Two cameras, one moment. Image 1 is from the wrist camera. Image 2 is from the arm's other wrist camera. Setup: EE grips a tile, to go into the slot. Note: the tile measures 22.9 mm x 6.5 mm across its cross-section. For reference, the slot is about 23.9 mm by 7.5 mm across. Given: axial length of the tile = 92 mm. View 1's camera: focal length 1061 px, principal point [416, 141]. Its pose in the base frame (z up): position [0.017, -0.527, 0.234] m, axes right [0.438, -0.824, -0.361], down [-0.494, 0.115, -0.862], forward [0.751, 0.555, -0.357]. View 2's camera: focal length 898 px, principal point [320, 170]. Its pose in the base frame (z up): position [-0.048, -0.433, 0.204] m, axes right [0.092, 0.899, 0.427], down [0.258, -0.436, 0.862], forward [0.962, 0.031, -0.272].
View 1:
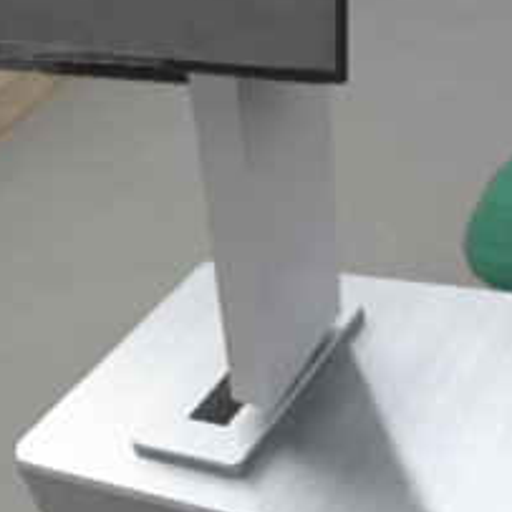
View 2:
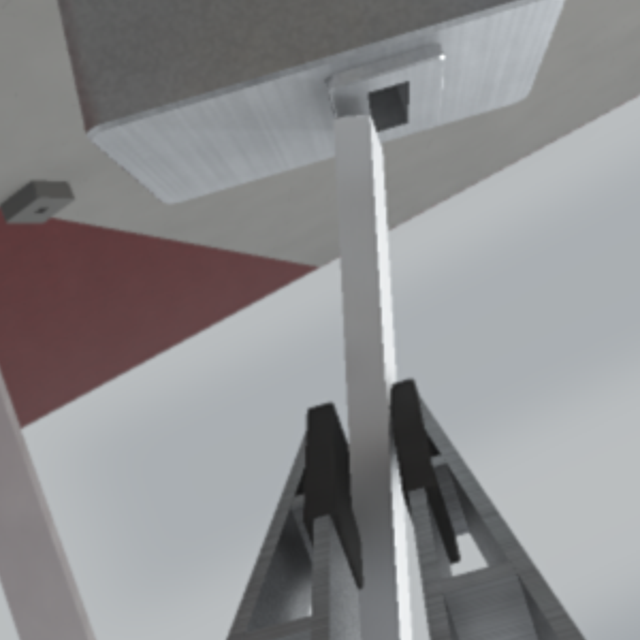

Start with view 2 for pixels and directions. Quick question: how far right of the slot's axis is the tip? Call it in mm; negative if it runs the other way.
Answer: -7
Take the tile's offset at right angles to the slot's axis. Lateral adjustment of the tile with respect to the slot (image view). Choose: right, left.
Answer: Right
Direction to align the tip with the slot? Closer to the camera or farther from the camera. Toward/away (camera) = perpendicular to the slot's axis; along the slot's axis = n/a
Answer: Closer
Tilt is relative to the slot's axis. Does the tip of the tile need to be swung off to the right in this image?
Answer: No.
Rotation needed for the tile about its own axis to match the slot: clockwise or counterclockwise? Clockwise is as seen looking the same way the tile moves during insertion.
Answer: Clockwise
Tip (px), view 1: [289, 354]
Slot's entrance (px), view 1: [251, 368]
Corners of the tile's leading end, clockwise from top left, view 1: [305, 301], [341, 312], [271, 413], [232, 400]
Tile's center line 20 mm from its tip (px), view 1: [280, 249]
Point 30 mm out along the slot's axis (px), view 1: [191, 203]
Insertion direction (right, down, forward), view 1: [0.22, 0.87, 0.45]
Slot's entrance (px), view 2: [389, 109]
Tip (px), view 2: [359, 134]
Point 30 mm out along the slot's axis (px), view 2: [438, 262]
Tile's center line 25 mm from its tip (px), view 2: [366, 266]
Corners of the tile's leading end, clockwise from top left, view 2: [333, 117], [370, 114], [382, 148], [349, 151]
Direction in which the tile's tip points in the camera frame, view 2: [-0.04, -0.97, 0.25]
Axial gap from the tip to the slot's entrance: 2 mm
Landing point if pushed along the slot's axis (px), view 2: [355, 122]
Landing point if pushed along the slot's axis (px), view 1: [293, 366]
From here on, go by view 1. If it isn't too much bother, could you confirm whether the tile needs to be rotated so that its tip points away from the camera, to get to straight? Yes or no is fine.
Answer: No
